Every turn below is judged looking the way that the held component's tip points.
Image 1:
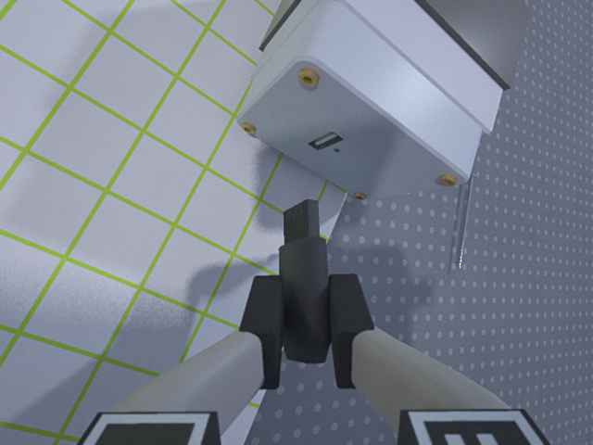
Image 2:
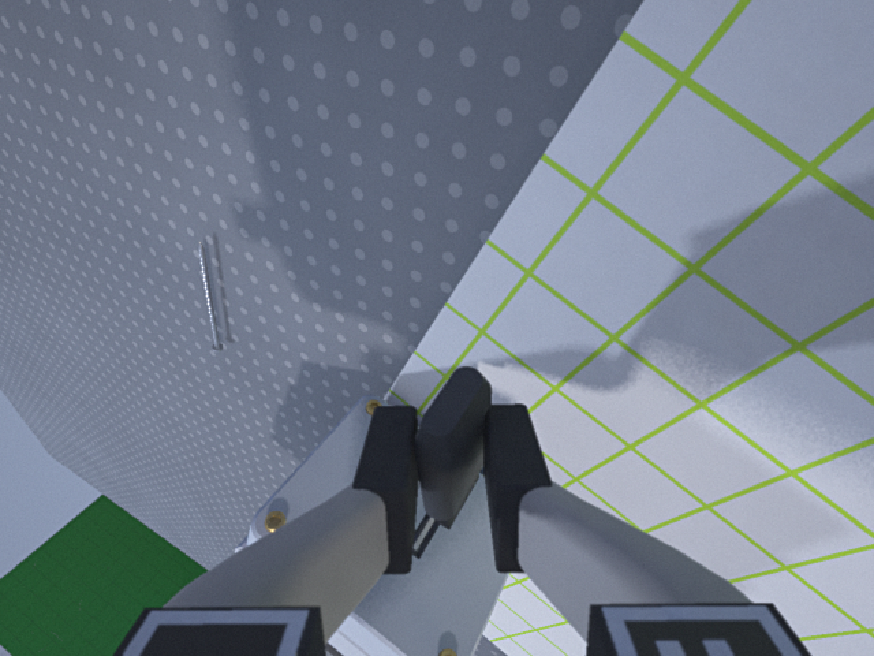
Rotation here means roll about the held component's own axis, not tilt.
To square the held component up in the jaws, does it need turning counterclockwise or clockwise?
counterclockwise
